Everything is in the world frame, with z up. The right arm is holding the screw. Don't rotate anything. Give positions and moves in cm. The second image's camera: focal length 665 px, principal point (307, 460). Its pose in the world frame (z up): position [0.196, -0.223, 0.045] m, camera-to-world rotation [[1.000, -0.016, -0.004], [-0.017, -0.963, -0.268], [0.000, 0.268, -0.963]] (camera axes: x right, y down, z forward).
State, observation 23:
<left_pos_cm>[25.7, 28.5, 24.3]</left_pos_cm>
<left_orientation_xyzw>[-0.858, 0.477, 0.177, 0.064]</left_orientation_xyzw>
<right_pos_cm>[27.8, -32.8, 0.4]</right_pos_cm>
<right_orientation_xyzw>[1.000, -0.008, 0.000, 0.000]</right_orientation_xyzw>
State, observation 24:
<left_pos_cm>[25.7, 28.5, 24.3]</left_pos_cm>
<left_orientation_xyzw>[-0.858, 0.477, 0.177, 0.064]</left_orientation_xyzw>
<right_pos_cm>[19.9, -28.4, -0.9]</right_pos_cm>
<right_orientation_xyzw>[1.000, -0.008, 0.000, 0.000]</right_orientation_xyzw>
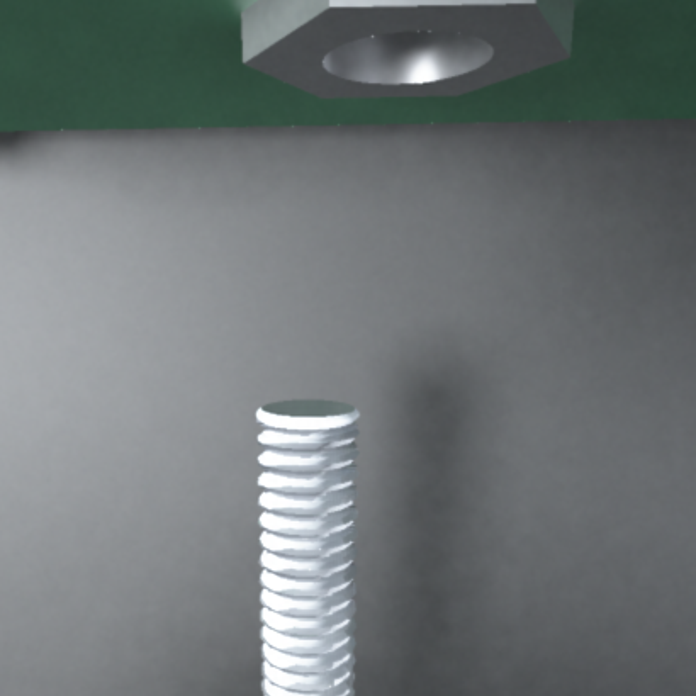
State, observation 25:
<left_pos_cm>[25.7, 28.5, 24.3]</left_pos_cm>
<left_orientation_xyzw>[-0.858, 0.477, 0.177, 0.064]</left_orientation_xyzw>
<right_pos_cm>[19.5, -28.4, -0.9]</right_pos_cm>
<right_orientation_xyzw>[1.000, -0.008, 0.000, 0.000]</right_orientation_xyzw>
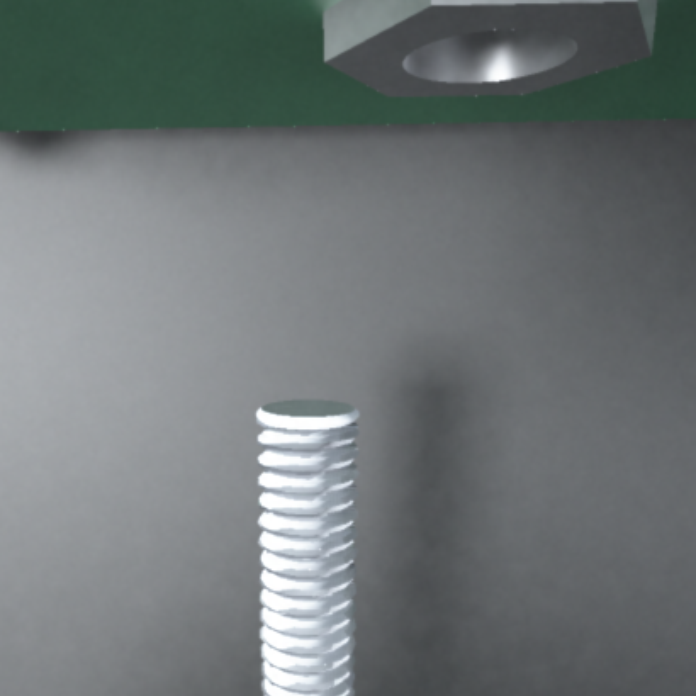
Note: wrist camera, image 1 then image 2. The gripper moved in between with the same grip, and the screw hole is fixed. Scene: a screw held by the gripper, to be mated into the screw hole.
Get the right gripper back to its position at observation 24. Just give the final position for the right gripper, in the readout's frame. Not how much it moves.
[19.9, -28.4, -0.9]
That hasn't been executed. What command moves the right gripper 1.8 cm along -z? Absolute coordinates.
[19.5, -28.4, -2.7]
